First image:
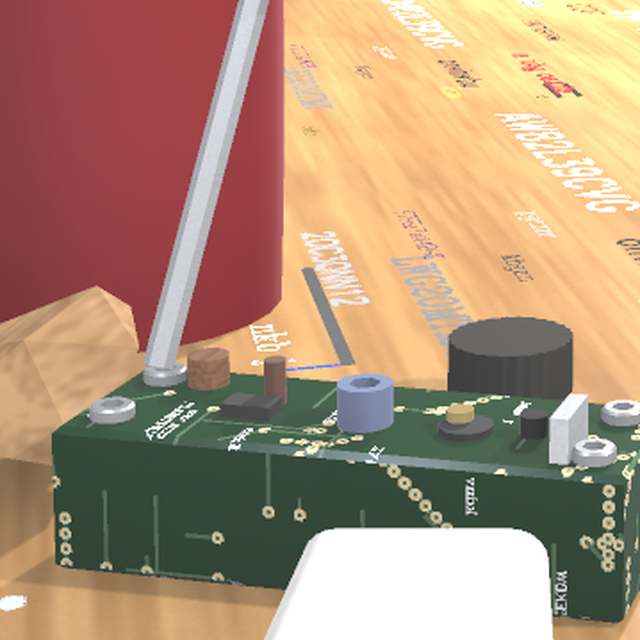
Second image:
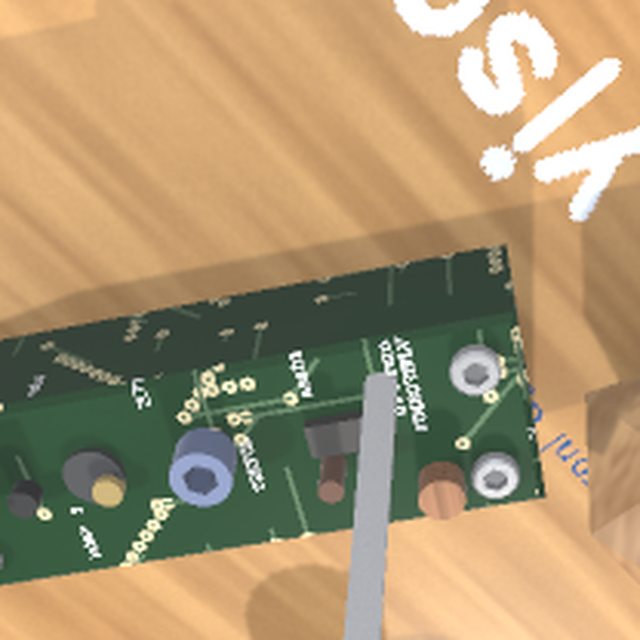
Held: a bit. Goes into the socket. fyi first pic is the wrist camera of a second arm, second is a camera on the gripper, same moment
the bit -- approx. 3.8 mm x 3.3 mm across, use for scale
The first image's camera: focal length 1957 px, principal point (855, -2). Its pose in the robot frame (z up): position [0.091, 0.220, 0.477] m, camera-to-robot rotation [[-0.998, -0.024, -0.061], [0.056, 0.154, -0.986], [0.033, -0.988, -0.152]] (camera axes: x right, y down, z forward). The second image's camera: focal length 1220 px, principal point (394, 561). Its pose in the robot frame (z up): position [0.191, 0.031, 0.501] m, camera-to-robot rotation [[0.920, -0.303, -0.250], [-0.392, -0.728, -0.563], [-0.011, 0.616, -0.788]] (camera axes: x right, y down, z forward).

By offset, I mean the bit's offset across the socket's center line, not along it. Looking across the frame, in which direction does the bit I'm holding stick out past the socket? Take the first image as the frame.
To the left.
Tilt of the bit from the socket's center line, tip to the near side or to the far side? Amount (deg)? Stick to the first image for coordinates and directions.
near side, 16°
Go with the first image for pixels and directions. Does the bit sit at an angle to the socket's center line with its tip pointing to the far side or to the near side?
near side
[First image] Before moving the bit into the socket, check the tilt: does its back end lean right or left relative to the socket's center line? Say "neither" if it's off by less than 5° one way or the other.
right
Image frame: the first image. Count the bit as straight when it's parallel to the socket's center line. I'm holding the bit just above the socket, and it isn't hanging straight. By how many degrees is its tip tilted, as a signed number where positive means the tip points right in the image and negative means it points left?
-15°
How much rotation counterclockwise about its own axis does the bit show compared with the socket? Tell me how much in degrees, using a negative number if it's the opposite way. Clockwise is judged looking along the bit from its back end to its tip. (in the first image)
-12
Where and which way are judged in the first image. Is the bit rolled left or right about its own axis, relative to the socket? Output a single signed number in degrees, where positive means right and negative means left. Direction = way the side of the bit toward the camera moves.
-12
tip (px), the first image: (157, 367)
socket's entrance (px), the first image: (364, 382)
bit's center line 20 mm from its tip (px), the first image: (197, 214)
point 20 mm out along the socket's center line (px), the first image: (364, 236)
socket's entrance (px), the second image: (200, 480)
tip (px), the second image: (381, 381)
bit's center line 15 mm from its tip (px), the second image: (372, 501)
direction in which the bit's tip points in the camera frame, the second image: [0.05, -0.86, 0.51]
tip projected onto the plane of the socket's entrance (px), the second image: (382, 364)
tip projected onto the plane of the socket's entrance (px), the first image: (158, 395)
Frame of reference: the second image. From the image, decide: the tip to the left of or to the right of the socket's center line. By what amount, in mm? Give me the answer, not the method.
right, 17.9 mm
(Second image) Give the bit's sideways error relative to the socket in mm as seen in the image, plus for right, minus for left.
+17.9 mm
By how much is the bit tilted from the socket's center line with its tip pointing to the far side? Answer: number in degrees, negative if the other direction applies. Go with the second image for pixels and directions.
-22
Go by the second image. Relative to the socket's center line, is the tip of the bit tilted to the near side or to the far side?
near side
